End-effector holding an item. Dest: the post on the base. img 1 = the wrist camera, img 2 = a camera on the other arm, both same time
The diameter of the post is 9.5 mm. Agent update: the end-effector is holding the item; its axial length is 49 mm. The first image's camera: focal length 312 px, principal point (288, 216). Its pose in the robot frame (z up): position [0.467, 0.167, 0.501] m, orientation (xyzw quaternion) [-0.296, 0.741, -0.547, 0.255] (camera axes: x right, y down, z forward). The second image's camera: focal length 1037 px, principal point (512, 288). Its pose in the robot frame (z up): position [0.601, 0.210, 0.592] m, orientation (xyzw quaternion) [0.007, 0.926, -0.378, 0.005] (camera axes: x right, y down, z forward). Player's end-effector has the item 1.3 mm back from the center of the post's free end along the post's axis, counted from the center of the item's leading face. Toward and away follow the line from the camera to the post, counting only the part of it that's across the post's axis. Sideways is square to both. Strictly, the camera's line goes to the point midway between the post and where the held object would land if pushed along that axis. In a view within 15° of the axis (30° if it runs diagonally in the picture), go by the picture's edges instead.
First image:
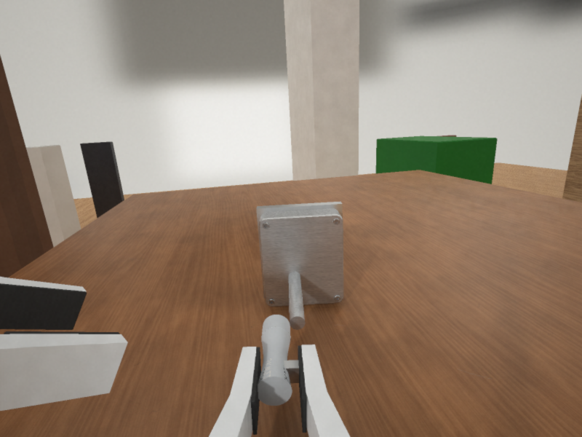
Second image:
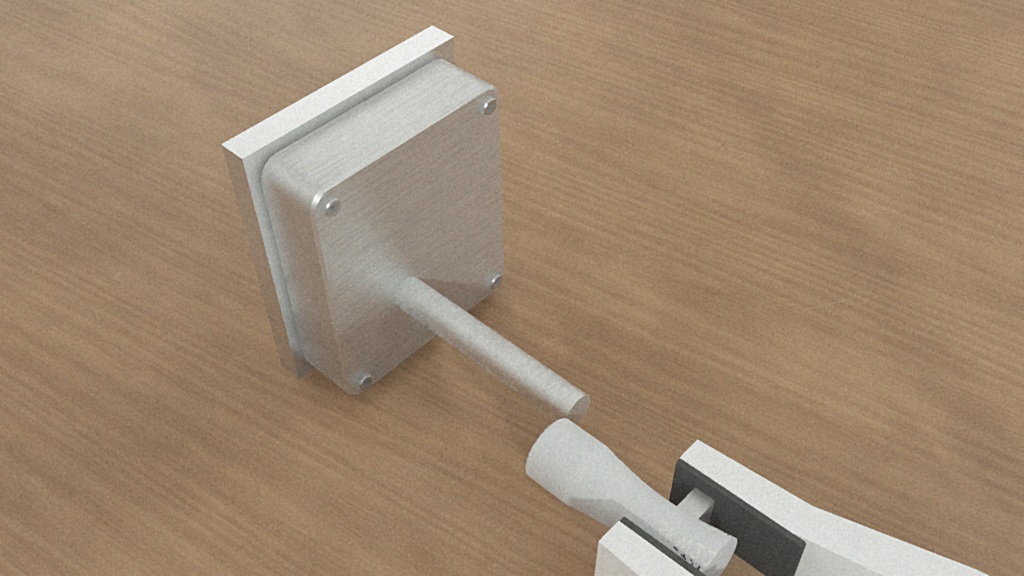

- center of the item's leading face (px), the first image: (276, 326)
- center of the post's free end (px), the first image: (297, 323)
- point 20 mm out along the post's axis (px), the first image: (298, 345)
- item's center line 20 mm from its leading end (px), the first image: (275, 348)
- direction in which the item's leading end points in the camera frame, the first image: [-0.02, -0.27, 0.96]
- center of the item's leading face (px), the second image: (547, 446)
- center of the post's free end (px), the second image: (578, 411)
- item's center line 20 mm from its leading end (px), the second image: (612, 494)
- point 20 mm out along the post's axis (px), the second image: (642, 456)
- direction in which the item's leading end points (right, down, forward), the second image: [-0.74, -0.48, 0.48]
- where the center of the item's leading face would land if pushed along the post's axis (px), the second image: (543, 444)
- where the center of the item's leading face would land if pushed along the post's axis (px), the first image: (276, 325)
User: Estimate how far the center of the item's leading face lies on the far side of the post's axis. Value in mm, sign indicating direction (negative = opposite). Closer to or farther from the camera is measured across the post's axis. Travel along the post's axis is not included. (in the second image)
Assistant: -5.9
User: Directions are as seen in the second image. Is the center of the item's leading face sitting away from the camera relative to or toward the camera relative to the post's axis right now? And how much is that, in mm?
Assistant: 5.9 mm toward
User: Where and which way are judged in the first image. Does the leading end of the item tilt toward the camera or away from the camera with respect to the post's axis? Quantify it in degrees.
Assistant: 0°
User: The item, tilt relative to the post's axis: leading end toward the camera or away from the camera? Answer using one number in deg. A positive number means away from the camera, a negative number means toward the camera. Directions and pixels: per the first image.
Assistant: 0
